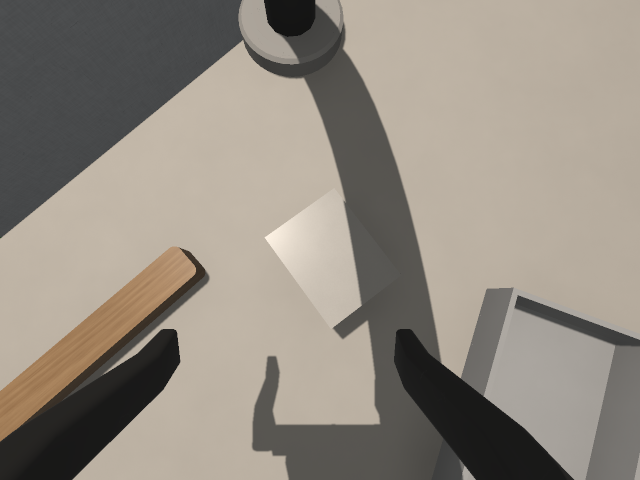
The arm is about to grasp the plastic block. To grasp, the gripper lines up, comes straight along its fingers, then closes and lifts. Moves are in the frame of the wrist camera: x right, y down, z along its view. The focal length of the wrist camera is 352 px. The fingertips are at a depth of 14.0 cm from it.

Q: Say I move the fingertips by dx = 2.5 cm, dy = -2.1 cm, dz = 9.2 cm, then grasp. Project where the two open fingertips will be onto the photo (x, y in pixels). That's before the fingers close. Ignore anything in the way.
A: (273, 272) and (402, 273)

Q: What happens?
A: It's held firmly, and lifts cleanly.
